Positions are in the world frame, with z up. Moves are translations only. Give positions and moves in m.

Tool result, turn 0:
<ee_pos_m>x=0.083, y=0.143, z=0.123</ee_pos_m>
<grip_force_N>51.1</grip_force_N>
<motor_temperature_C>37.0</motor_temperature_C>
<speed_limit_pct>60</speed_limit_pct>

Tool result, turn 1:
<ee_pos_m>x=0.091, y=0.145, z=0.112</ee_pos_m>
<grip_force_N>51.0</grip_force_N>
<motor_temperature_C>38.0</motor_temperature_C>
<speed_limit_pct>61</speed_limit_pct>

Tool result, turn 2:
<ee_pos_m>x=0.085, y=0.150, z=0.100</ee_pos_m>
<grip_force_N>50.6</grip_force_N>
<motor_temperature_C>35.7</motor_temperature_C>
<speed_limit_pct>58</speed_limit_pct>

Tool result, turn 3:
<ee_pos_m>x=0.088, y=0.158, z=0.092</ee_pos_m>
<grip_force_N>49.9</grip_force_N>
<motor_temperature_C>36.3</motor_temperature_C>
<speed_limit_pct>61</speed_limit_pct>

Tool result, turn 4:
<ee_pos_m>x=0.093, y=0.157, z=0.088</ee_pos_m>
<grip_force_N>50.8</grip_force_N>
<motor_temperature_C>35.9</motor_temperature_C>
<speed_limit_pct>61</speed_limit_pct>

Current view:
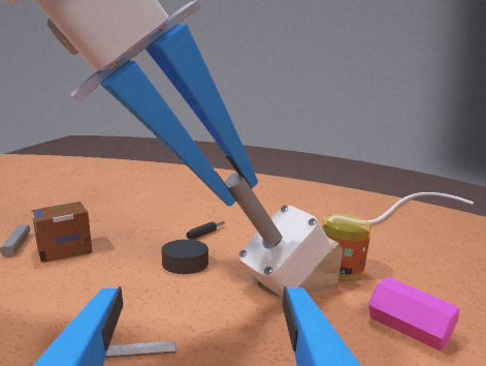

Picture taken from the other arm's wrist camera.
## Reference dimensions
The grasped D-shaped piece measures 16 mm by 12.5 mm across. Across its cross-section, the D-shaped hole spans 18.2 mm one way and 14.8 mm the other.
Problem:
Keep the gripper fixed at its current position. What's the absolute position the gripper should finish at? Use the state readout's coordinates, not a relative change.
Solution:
x=0.093, y=0.157, z=0.088
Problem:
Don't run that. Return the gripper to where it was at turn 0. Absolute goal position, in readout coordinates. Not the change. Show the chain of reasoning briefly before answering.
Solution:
Now at x=0.093, y=0.157, z=0.088
Move by x=-0.010, y=-0.014, z=0.035
x: 0.093 - 0.010 = 0.083
y: 0.157 - 0.014 = 0.143
z: 0.088 + 0.035 = 0.123
Answer: x=0.083, y=0.143, z=0.123
